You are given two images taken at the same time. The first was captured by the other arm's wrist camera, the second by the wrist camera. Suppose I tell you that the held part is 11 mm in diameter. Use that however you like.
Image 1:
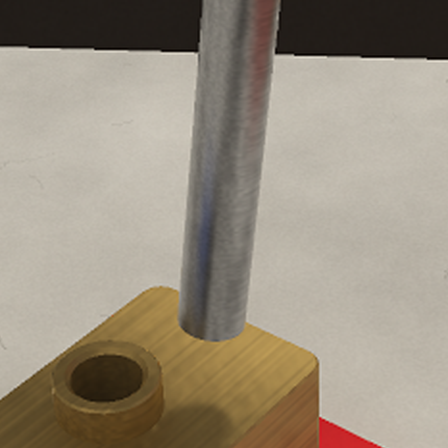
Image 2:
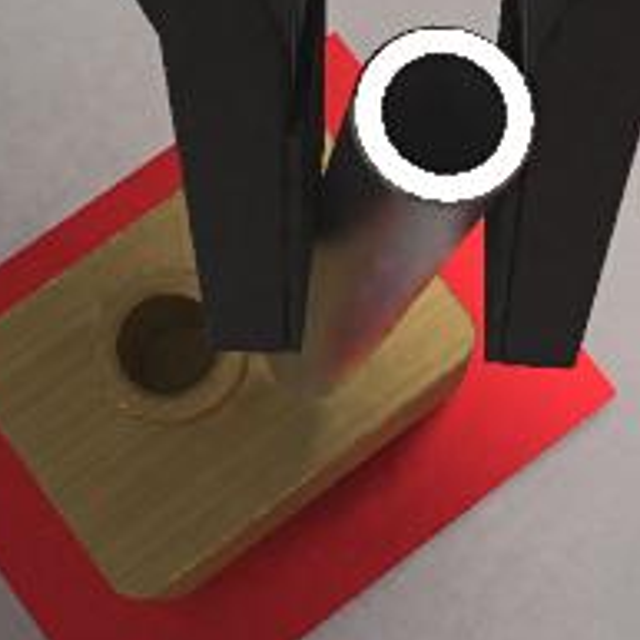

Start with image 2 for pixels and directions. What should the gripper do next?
Tilt the held part's tail end 7° left, pivoting on its tip. Move the held part 18 mm left and 2 mm up in the image. Then slide it straight in.

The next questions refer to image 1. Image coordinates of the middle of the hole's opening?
[106, 374]

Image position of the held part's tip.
[211, 320]

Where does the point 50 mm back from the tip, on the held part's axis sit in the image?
[237, 38]

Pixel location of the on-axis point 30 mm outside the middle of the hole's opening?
[91, 220]

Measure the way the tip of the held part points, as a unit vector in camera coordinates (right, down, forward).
[-0.05, 0.88, 0.47]

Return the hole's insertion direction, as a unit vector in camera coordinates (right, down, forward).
[0.07, 0.87, 0.49]

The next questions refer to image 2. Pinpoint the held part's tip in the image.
[314, 349]

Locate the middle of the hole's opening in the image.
[167, 342]

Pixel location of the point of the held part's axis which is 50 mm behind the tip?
[363, 260]

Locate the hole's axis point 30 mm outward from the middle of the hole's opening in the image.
[129, 294]

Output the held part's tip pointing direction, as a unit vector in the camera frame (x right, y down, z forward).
[-0.18, 0.21, 0.96]

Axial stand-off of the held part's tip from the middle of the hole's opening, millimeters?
9 mm

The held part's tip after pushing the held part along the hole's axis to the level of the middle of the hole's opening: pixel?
[317, 361]

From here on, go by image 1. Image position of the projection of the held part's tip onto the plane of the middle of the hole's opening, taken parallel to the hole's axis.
[213, 362]

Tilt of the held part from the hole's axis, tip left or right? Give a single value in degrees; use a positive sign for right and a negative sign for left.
-7

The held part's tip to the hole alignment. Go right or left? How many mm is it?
left, 18 mm

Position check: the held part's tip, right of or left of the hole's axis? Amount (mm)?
right, 18 mm
